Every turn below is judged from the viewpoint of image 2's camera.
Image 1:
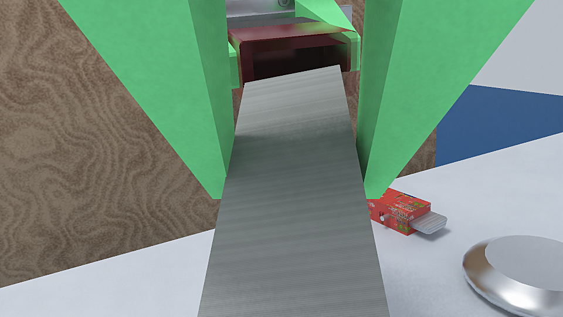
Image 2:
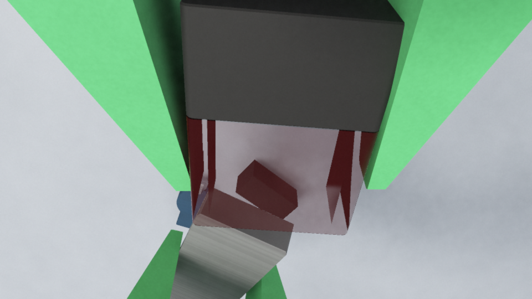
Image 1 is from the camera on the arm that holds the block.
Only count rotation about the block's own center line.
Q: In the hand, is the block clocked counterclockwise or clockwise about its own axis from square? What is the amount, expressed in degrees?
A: Clockwise, 11 deg
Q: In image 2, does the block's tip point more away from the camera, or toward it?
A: Toward
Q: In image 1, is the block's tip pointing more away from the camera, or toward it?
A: Away
